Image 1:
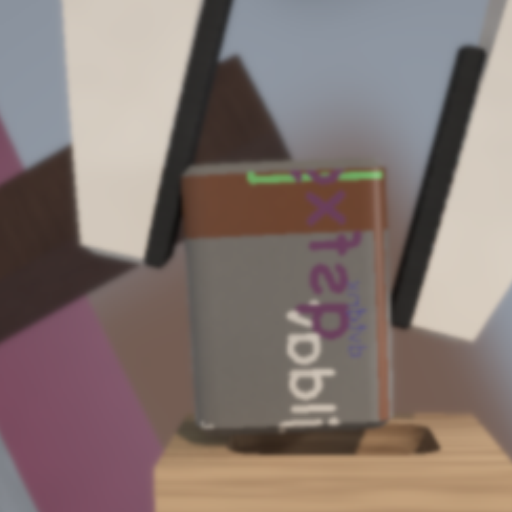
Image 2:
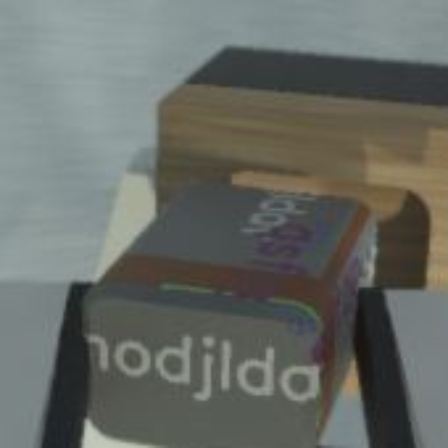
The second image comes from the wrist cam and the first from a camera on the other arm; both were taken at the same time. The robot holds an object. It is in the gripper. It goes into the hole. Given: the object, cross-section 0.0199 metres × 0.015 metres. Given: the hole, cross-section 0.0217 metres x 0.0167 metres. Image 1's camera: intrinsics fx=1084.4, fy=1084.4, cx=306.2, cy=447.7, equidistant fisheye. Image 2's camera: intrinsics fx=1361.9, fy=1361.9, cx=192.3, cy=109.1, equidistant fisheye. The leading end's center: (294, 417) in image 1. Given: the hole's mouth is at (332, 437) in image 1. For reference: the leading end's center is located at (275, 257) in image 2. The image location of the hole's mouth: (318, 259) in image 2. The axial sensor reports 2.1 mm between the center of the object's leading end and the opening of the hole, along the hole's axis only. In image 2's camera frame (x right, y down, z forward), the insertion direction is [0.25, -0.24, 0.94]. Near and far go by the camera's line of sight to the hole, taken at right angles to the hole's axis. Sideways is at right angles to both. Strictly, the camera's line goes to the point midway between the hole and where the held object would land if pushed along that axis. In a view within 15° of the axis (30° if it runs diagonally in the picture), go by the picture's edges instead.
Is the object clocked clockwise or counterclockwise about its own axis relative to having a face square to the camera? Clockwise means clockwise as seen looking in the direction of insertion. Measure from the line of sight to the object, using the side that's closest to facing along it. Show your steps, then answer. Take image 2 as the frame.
Across its leading end, its midline runs from (187, 246) to (365, 268)
Square to the camera, that would run from (197, 207) to (352, 306)
So it's rolled about 28° counterclockwise
So: counterclockwise
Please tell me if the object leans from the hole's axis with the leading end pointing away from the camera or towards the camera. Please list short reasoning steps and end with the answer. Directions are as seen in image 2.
Leading end at (275, 257)
20 mm back along its center line: (218, 346)
If it were straight, that would be at (228, 336)
The difference has a component of 13.5 px away from the camera
At about 10.47 px/mm, that's 13.5 / 10.47 = 1.3 mm
Its back end leans asin(1.3 / 20) = 4° that way, so its leading end points towards the camera
So: towards
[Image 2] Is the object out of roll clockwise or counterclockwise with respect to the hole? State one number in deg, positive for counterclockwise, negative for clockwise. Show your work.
Across its leading end, its midline runs from (187, 246) to (365, 268)
Matched to the hole, that would run from (187, 245) to (365, 268)
So it's rolled about 0°
So: 0
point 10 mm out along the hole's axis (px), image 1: (333, 343)
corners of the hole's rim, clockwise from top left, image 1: (235, 423), (426, 423), (445, 454), (224, 454)
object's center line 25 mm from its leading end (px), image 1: (284, 178)
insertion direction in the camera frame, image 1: [0.00, 0.98, 0.21]
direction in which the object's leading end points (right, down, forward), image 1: [0.04, 0.97, 0.26]
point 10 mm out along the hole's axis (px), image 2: (300, 296)
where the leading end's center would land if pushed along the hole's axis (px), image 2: (279, 249)
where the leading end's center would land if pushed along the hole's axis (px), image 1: (294, 436)
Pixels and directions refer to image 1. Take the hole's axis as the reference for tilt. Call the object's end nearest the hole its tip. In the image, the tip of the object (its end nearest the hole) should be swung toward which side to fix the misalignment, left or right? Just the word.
left
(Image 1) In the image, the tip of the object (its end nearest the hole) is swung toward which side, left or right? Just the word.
right
